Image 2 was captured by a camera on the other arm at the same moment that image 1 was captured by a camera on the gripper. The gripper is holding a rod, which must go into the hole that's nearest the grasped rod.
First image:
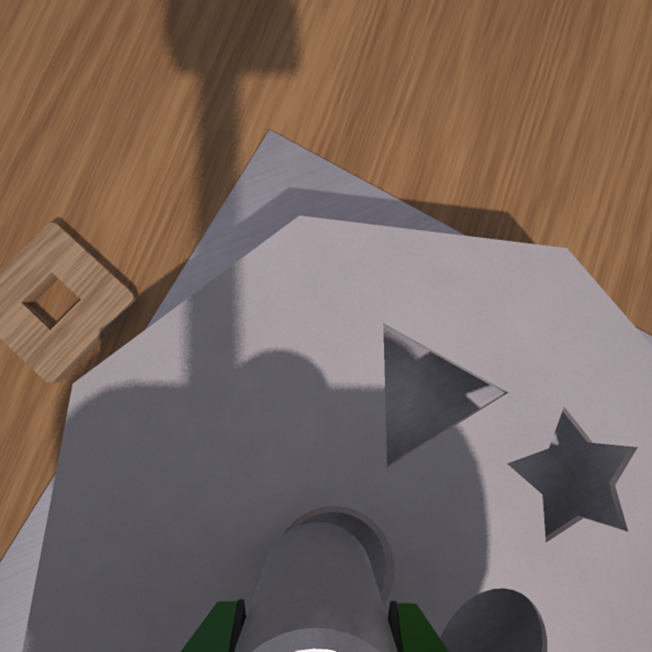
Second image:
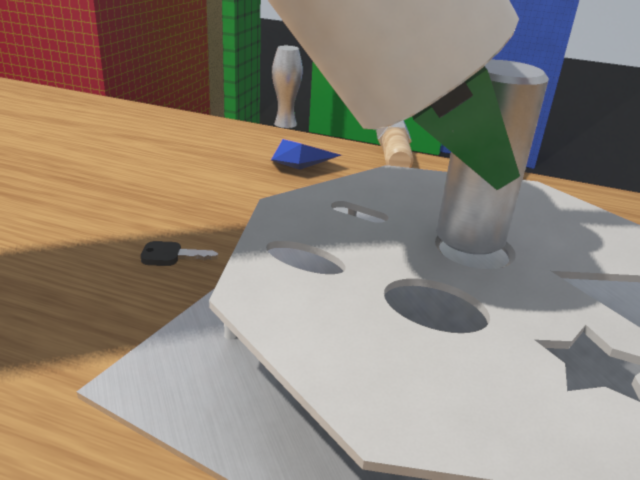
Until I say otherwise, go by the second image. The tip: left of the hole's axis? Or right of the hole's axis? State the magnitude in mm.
left, 2.8 mm

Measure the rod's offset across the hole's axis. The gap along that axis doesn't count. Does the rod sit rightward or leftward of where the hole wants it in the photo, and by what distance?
Leftward, 2.8 mm

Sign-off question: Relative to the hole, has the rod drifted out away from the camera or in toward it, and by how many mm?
Out away from the camera, 3.7 mm
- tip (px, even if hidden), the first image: (317, 576)
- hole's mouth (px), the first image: (333, 569)
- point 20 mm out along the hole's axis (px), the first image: (335, 594)
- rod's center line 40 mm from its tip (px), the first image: (316, 641)
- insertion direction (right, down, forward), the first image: [-0.02, 0.14, 0.99]
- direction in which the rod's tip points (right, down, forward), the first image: [-0.02, 0.14, 0.99]
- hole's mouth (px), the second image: (474, 247)
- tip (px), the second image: (469, 239)
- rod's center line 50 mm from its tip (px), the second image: (494, 128)
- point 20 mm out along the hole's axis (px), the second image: (484, 205)
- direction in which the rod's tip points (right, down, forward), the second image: [-0.06, 0.86, 0.50]
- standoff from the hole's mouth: 1.5 mm
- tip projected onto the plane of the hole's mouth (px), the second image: (469, 242)
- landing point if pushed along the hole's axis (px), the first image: (317, 575)

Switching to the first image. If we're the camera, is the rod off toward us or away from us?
away from us
